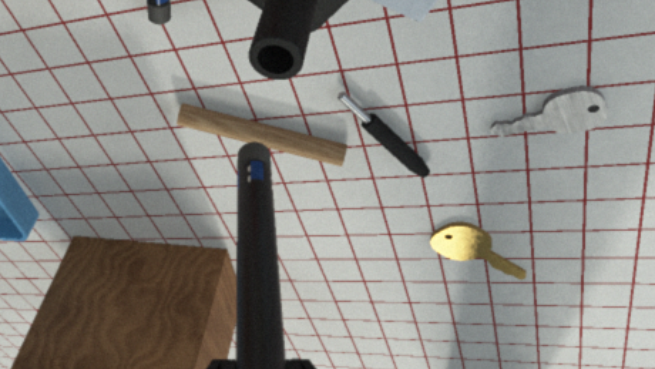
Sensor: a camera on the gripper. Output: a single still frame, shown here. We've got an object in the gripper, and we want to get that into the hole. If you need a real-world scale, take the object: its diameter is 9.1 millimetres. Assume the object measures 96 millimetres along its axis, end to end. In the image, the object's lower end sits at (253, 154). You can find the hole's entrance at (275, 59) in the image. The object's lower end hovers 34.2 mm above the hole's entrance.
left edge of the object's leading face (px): (241, 151)
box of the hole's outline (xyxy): [257, 44, 293, 73]
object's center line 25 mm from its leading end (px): (255, 208)
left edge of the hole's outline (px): (257, 54)
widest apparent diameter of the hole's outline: 37 px
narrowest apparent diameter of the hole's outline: 28 px
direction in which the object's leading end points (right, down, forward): [0.01, -0.51, 0.86]
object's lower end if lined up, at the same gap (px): (252, 140)
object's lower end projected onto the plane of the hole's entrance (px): (275, 73)

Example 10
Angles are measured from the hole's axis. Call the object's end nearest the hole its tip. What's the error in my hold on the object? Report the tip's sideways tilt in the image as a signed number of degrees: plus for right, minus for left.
-8.9°

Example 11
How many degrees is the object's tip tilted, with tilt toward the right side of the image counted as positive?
-8.9°

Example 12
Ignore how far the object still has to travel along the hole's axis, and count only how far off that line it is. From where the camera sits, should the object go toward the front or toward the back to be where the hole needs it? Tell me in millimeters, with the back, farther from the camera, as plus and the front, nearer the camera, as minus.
-5.3 mm

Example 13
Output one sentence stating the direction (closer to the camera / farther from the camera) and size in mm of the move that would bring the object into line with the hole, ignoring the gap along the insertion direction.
Move it 5.3 mm closer to the camera.

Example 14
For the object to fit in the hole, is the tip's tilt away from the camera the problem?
Yes

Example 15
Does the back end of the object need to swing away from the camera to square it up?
Yes

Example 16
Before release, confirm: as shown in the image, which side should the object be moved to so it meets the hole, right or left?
Left

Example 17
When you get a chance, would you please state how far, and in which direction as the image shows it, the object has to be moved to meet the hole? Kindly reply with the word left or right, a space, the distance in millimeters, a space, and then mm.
left 1.3 mm
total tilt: 20.6°
